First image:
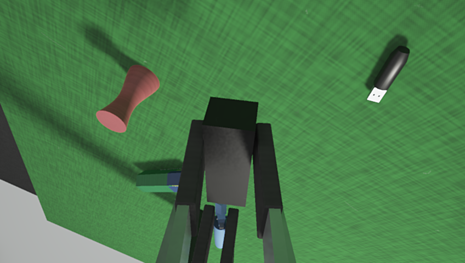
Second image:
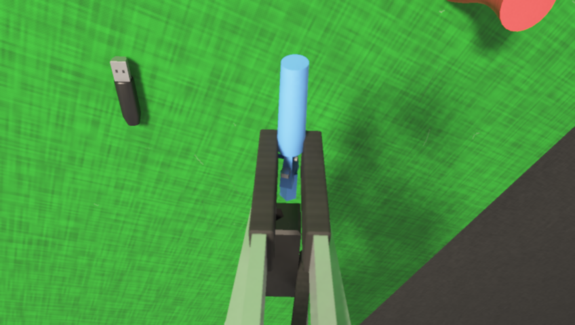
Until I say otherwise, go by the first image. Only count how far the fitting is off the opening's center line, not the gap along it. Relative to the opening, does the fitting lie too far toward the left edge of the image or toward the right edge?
It lies too far toward the left edge.
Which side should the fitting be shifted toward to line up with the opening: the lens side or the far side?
the lens side
